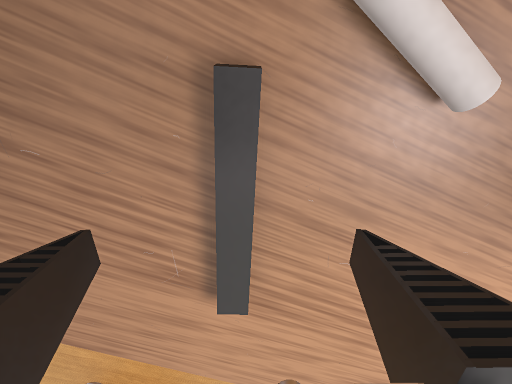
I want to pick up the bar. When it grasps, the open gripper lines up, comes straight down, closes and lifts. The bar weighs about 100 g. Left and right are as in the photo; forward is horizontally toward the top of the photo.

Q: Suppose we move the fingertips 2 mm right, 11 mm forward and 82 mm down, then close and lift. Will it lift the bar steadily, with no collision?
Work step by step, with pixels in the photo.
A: Open fingertips: (154, 152) and (319, 153)
Their height above the table: 27 mm
Way in: clear.
Between the pads: nothing. They close 8 mm short of it.
Answer: No
